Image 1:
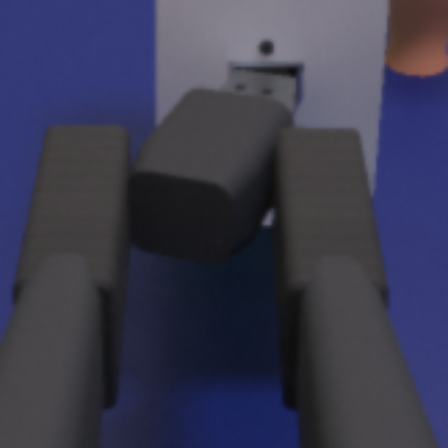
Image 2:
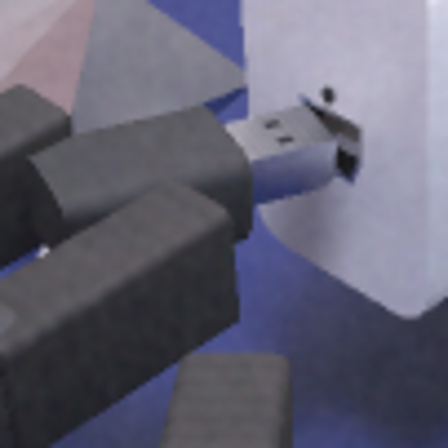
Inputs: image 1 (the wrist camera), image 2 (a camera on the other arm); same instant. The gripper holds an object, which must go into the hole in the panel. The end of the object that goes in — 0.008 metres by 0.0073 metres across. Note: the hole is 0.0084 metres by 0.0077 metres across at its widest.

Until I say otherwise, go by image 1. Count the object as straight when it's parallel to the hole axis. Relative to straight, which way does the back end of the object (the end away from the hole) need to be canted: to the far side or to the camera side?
Far side
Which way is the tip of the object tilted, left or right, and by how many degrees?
Right, 18 degrees
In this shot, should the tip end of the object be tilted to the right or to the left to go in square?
It should be tilted to the left.
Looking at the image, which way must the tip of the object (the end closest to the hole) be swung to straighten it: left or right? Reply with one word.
left
